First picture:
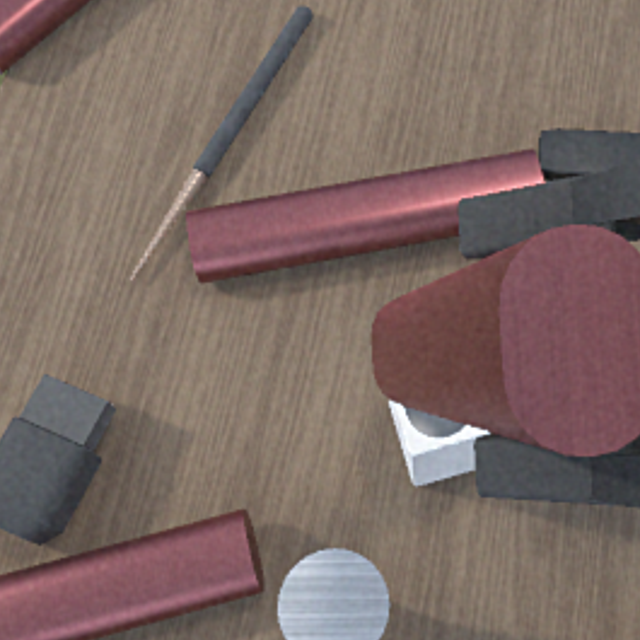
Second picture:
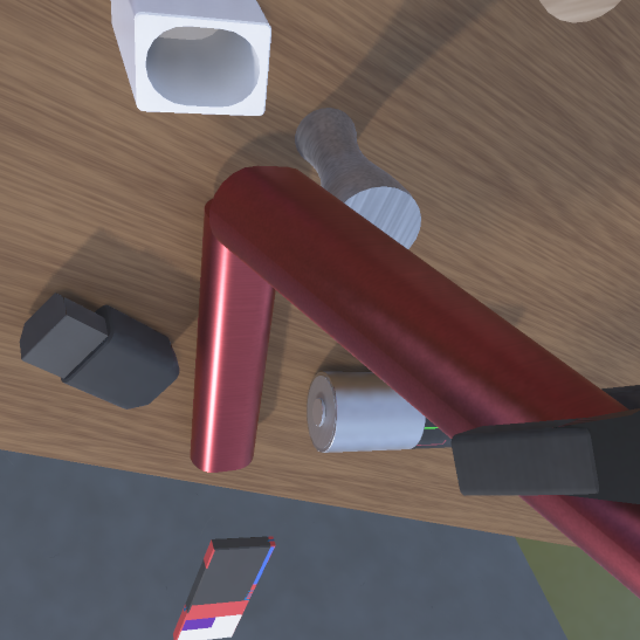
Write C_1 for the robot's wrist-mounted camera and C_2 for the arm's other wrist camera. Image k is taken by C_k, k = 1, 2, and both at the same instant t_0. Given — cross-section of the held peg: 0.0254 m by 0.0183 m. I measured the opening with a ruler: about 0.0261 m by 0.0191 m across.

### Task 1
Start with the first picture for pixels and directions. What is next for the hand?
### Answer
Swing the held peg's rear end 10° left and 19° farther from the camera, pivoting on its leading end. Turn it 11° counterclockwise, as seen from its rear end. Shift the held peg 5.5 mm right and 4.3 mm farther from the camera. Then slide it straight in.
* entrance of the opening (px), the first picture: (435, 392)
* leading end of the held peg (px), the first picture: (411, 351)
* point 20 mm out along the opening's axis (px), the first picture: (435, 370)
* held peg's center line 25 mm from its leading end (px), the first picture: (431, 350)
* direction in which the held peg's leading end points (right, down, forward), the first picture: [-0.16, 0.03, 0.99]
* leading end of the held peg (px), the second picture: (263, 208)
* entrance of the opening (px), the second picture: (204, 68)
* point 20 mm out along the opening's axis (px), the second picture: (222, 110)
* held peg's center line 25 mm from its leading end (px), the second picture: (336, 265)
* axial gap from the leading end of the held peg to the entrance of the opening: 48.3 mm
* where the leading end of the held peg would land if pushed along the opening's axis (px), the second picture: (215, 94)
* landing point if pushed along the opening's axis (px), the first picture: (416, 408)
